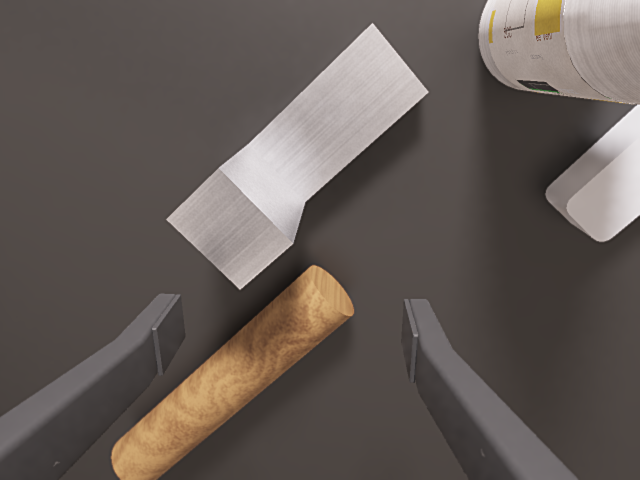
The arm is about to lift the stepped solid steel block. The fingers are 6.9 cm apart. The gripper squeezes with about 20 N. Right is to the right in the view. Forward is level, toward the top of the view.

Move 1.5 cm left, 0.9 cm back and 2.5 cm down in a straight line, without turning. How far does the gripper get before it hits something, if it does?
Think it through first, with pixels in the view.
Path of the gripper's tip: (291, 318) to (260, 306)
Height above the table: 9.4 cm to 6.8 cm
Nothing is in the way.
Answer: All the way
